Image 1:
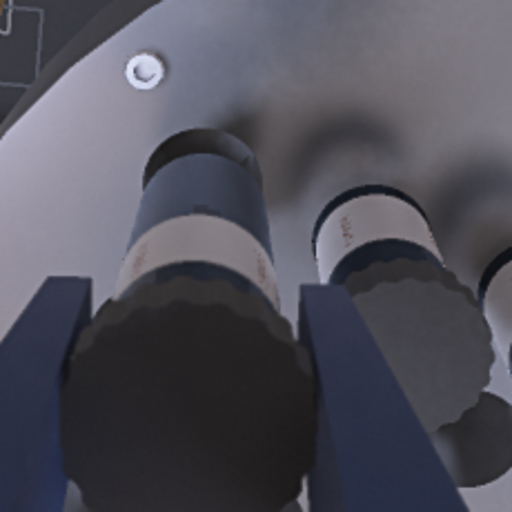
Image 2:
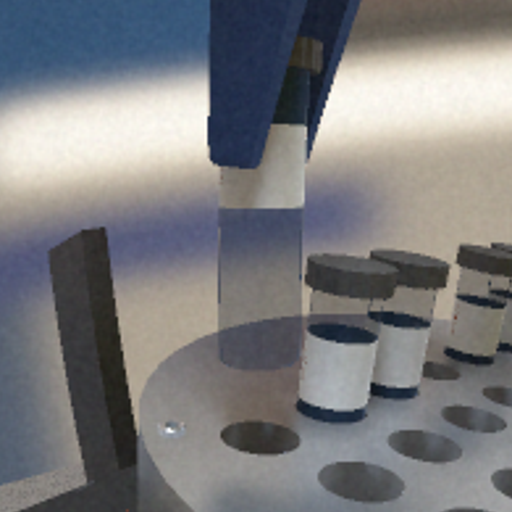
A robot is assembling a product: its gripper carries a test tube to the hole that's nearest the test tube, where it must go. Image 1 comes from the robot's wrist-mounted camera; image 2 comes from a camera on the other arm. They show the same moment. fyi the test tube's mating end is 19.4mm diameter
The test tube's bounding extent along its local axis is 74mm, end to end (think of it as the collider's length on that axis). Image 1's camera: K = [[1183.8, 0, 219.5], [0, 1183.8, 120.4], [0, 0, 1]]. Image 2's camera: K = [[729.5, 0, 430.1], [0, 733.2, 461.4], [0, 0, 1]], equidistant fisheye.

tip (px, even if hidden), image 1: x=203, y=214
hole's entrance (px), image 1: x=202, y=185
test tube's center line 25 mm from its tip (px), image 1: x=199, y=263
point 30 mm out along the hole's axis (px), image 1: x=198, y=257
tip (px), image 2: x=259, y=360
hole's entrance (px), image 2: x=260, y=437
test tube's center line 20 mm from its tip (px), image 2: x=259, y=277
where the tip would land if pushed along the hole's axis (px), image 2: x=252, y=434
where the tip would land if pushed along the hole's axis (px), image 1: x=205, y=171
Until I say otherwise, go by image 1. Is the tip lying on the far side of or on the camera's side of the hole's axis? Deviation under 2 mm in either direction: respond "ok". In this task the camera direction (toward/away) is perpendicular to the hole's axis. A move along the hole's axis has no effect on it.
camera's side
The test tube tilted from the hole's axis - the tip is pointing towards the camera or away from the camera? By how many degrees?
7° away
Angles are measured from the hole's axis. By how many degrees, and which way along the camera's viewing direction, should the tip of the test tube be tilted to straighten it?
7° toward the camera
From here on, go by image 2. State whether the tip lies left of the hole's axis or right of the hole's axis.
left
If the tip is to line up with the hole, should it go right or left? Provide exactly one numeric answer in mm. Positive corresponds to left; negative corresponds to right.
-2
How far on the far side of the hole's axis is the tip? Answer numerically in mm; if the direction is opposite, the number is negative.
1
